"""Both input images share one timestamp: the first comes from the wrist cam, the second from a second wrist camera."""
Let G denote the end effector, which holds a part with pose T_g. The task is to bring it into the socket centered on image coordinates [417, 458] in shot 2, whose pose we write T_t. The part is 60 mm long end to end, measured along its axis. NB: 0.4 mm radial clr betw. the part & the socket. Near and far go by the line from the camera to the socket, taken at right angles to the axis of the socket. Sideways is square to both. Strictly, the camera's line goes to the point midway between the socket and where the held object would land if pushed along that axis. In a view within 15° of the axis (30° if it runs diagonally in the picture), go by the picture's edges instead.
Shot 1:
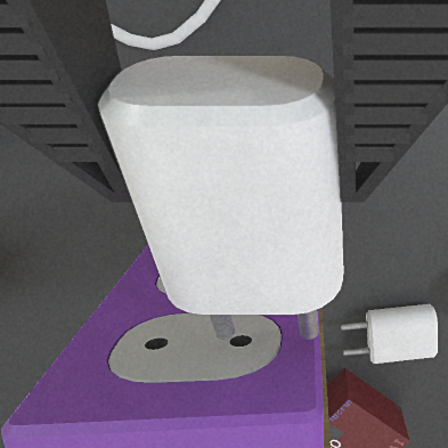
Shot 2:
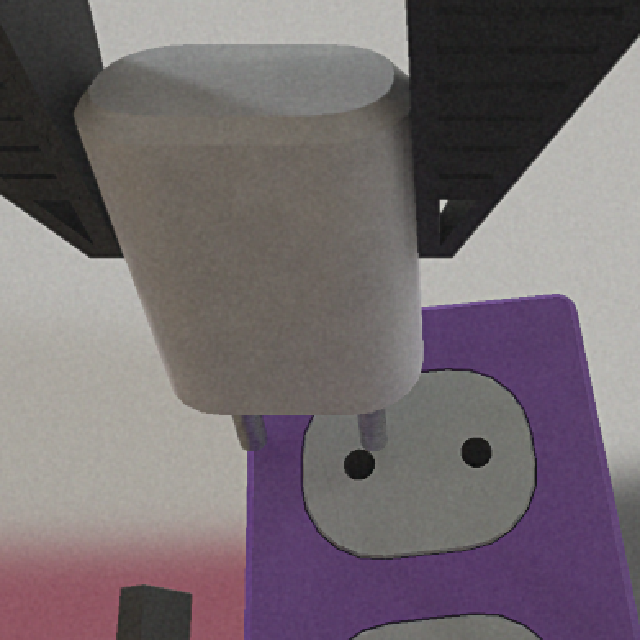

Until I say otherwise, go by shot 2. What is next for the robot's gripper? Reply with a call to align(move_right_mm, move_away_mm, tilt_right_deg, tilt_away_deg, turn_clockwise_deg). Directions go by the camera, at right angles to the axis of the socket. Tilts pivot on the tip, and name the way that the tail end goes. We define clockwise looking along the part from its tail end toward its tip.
align(14.2, -8.1, -10, -19, -6)
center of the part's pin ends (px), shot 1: (267, 333)
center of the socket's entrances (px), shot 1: (199, 342)
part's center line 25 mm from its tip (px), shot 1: (251, 252)
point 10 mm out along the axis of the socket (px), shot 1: (195, 303)
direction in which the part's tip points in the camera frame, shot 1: [0.00, 0.74, 0.67]
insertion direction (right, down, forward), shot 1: [-0.02, 0.93, 0.36]
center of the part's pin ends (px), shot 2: (314, 442)
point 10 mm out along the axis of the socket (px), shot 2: (414, 439)
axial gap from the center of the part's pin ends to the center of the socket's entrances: 0.0037 m
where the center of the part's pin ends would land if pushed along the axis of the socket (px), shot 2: (318, 449)
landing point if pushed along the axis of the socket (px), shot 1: (268, 347)
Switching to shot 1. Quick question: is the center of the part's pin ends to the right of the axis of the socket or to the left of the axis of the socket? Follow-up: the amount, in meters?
0.0153 m right
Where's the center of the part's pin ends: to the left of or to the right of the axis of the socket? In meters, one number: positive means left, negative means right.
-0.0153
